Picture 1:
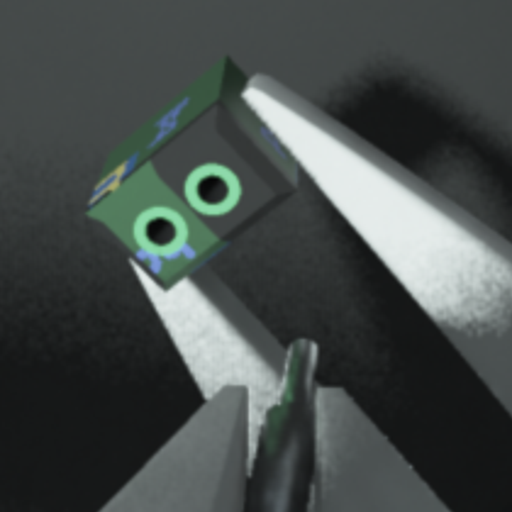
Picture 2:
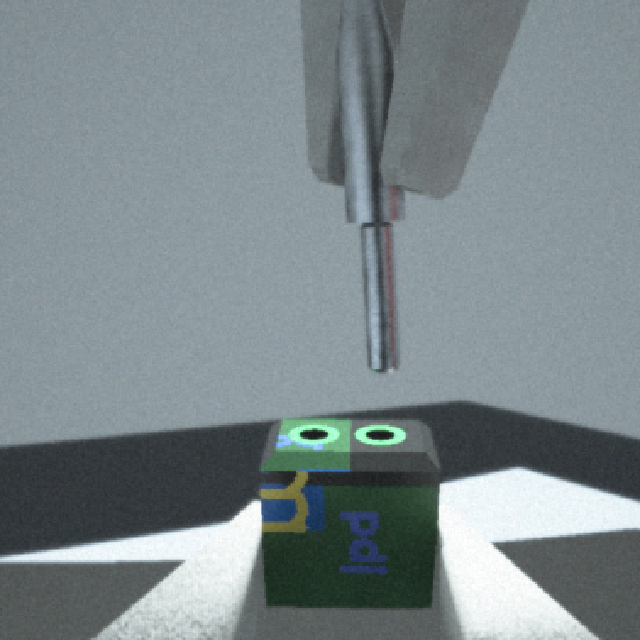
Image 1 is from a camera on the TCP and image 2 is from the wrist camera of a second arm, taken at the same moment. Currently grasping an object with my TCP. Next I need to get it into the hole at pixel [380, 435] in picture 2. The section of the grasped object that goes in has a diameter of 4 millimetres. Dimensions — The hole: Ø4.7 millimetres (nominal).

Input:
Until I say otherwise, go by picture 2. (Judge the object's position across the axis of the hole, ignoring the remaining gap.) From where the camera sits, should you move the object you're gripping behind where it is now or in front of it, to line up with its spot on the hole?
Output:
Behind
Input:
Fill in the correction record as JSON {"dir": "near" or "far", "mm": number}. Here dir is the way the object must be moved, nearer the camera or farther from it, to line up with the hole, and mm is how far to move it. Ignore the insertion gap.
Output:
{"dir": "far", "mm": 21}
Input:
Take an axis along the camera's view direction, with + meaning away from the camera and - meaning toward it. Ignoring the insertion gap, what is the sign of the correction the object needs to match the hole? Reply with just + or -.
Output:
+
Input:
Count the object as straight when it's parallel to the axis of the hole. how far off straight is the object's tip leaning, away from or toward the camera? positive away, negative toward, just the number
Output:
-4°
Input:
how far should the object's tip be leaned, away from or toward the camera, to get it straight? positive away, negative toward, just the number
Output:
+4°
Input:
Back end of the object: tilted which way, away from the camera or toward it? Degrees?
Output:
Away from the camera, 4°
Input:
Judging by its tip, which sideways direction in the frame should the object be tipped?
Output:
Left
